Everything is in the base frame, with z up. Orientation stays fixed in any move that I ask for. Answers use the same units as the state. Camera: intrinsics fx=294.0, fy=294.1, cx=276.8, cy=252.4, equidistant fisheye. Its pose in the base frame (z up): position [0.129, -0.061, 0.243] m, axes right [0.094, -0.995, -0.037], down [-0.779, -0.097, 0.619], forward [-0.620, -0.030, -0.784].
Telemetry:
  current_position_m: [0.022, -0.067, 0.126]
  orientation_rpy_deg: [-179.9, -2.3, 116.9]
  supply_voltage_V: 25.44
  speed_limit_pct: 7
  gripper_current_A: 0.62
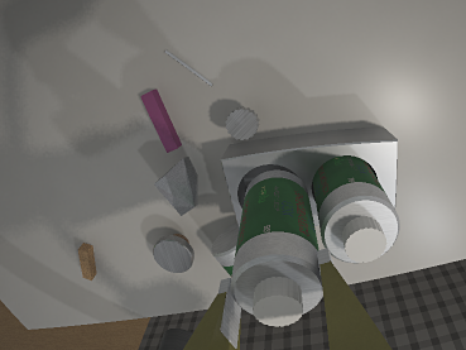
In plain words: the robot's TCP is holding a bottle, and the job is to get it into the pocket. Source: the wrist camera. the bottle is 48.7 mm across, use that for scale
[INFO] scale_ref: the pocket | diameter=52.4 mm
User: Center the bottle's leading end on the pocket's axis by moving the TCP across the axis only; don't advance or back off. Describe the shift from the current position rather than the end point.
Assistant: [0.000, 0.005, 0.000]
